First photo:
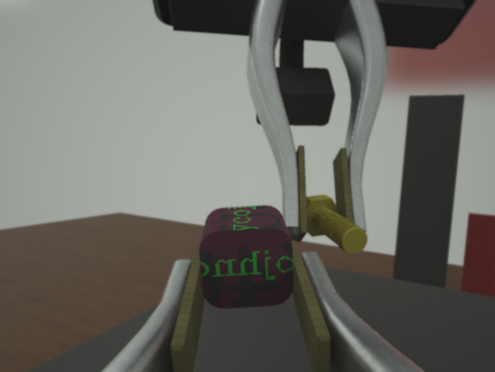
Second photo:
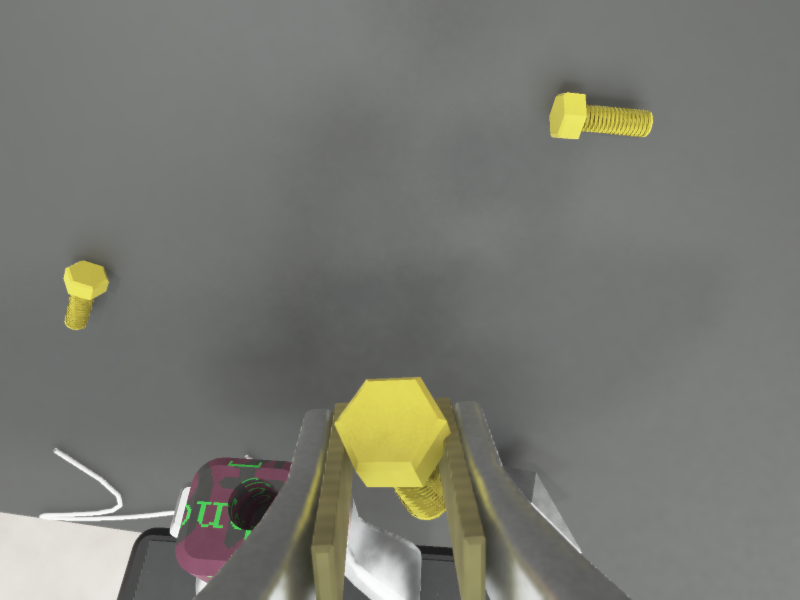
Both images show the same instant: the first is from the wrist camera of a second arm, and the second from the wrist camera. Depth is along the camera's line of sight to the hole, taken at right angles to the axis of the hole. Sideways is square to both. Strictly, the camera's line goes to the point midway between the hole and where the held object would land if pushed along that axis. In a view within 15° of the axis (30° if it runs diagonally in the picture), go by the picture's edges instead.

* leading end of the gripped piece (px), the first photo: [355, 241]
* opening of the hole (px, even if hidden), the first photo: [252, 242]
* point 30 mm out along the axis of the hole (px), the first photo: [248, 206]
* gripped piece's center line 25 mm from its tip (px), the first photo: [318, 215]
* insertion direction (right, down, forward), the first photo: [0.03, 0.27, -0.96]
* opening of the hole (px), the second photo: [253, 503]
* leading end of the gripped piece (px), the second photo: [427, 495]
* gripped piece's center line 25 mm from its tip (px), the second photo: [393, 430]
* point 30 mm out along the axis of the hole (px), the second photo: [199, 436]
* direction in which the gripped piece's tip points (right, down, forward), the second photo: [0.21, 0.59, 0.78]
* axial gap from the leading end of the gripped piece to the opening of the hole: 2 mm
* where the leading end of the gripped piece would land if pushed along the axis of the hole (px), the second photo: [427, 499]
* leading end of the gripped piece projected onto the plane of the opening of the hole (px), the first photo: [357, 244]
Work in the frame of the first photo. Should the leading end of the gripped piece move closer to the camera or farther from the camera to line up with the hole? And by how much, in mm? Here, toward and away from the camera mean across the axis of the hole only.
closer, 12 mm
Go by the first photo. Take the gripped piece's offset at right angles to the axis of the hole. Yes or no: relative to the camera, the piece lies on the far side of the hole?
Yes
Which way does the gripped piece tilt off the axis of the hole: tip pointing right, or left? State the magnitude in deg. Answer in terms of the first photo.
right, 12 deg
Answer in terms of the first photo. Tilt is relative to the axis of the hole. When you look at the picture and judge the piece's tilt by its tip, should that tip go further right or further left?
The tip should go further left.
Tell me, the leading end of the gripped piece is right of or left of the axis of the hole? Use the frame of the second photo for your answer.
right
